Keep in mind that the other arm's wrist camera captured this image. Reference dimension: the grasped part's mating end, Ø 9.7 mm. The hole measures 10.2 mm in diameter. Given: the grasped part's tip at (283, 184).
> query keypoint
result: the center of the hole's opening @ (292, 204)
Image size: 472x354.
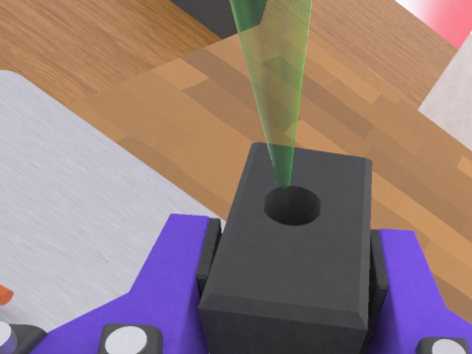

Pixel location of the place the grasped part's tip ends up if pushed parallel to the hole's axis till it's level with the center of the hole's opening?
(283, 203)

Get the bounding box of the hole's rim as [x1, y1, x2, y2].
[262, 185, 321, 225]

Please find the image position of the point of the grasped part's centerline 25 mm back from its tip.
(272, 25)

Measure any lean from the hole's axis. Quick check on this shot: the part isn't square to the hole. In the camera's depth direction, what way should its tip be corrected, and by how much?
Toward the camera, 9.5°

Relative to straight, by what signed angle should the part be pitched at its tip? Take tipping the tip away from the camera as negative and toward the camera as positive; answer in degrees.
+9.5°

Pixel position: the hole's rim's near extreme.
(291, 225)

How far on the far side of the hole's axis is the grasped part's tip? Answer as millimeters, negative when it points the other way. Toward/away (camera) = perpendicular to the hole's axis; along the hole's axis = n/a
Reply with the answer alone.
0

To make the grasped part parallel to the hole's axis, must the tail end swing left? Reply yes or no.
no

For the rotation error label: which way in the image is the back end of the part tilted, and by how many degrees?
Left, 3.8°

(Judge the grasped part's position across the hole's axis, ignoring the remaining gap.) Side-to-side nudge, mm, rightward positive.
2 mm

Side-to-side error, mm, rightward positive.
-2 mm
